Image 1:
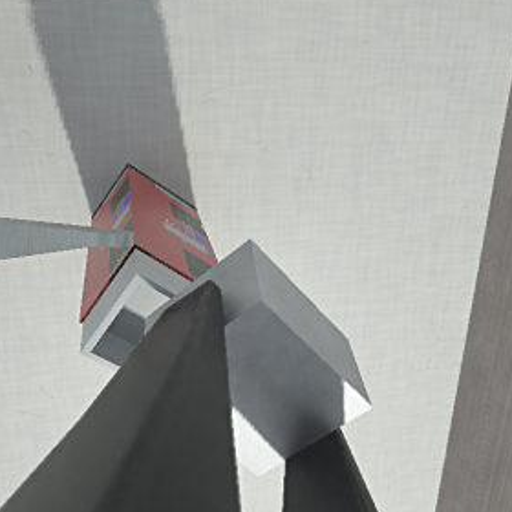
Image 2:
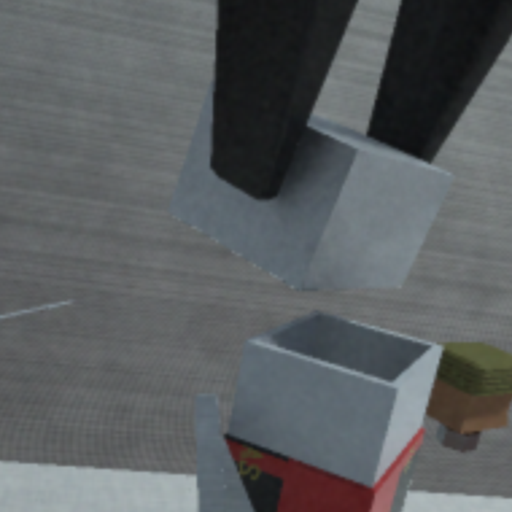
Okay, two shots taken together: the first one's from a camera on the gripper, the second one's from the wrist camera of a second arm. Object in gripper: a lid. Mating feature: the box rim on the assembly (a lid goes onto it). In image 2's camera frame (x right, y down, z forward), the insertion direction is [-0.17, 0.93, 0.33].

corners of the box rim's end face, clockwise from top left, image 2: (244,340), (316,310), (443,346), (398,388)
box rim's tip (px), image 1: (164,343)
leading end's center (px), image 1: (250,327)
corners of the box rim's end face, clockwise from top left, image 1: (137,272), (244,334), (187,406), (79,353)
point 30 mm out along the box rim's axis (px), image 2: (390,177)
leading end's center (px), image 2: (290,252)
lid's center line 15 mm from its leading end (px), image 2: (319,181)
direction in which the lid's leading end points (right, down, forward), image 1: [-0.09, -0.54, 0.84]

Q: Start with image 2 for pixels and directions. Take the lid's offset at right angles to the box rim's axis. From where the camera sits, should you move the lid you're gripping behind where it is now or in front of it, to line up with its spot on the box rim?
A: In front

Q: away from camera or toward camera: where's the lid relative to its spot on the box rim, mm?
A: away from camera, 17.4 mm

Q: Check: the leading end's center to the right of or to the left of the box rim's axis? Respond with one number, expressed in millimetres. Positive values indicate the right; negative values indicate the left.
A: -15.1

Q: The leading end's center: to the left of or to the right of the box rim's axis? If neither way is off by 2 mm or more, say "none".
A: left

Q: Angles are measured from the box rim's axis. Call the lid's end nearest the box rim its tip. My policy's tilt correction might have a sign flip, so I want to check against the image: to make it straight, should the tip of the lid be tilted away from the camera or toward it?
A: The tip should be tilted toward the camera.

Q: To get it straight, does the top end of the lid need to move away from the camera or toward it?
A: Away

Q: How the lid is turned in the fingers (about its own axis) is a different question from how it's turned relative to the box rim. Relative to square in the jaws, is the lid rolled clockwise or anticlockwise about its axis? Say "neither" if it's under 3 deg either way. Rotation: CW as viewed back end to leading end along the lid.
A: neither
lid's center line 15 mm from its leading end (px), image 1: (255,367)

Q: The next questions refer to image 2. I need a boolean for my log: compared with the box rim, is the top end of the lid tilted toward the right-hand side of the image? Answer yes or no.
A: yes

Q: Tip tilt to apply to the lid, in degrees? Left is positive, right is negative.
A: -11°
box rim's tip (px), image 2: (351,343)
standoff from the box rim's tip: 11.4 mm

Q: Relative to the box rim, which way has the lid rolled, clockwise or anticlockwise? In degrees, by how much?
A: 12 deg clockwise
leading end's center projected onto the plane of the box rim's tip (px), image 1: (241,308)
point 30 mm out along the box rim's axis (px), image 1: (173,409)
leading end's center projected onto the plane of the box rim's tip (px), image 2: (280,306)

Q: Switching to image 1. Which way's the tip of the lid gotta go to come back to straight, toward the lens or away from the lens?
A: Away

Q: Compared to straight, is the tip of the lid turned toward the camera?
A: Yes
